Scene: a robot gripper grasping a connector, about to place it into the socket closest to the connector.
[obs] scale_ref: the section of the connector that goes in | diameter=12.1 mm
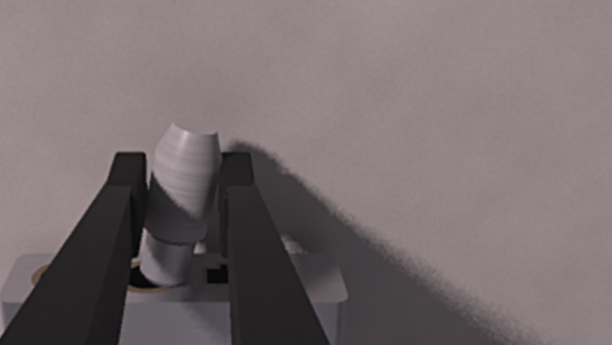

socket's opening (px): (148, 276)
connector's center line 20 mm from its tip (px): (178, 204)
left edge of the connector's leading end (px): (146, 275)
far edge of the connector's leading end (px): (162, 268)
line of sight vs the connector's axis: 60°
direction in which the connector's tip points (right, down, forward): [-0.20, 0.91, 0.35]
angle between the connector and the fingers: 90°
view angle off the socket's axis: 60°
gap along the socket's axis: 1 mm
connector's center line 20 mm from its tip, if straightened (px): (161, 203)
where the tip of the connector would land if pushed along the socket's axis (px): (163, 281)
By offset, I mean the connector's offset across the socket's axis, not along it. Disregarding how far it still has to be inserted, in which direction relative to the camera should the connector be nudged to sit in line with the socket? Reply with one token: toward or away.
away
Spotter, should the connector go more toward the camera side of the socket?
No
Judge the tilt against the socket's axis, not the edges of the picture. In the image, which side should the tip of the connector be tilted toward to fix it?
Right
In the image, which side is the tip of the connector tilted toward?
Left
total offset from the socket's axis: 4 mm
